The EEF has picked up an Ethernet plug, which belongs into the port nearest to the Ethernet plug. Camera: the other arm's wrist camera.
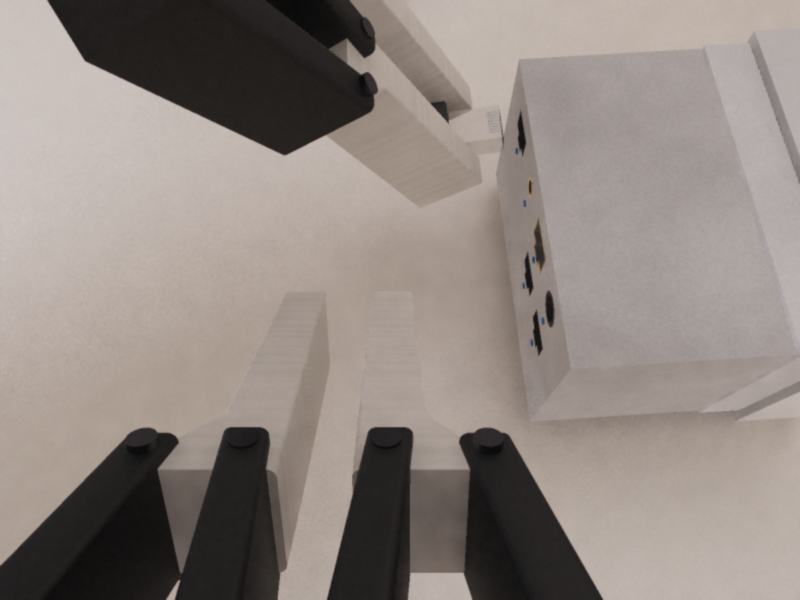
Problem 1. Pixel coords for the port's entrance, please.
[521, 133]

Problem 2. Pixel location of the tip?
[501, 128]

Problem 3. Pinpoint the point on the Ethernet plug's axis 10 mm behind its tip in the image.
[467, 133]

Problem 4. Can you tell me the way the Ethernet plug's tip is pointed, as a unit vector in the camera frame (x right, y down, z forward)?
[0.99, -0.11, -0.11]

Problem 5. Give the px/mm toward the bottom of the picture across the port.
3.6

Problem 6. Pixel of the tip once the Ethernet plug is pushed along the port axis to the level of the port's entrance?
[520, 127]

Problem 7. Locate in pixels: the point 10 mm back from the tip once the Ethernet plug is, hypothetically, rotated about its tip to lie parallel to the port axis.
[467, 130]

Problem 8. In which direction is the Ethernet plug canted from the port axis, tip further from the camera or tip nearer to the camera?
Nearer

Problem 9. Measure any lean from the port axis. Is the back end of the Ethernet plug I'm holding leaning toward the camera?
No.

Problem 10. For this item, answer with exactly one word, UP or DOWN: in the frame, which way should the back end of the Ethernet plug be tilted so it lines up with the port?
UP

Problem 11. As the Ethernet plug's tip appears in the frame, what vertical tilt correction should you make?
Tip tilted down

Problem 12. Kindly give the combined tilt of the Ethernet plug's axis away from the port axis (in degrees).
7
